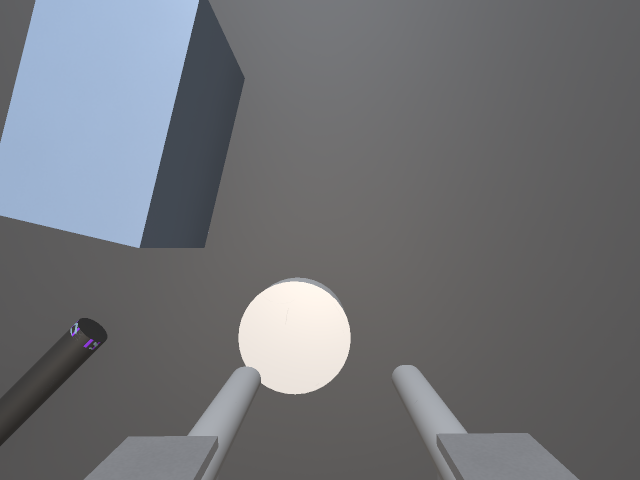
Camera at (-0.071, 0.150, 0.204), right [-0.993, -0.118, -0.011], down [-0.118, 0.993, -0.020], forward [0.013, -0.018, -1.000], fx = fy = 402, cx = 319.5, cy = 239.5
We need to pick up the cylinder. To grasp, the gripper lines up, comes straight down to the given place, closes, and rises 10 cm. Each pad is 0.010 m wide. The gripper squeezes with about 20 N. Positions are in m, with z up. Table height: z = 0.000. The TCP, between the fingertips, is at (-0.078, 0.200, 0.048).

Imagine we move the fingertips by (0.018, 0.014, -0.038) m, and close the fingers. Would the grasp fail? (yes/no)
yes

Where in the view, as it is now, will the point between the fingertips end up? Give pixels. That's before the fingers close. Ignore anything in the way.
(285, 378)

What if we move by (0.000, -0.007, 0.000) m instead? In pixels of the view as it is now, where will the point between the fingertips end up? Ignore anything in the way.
(328, 361)

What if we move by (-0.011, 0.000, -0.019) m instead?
(351, 367)
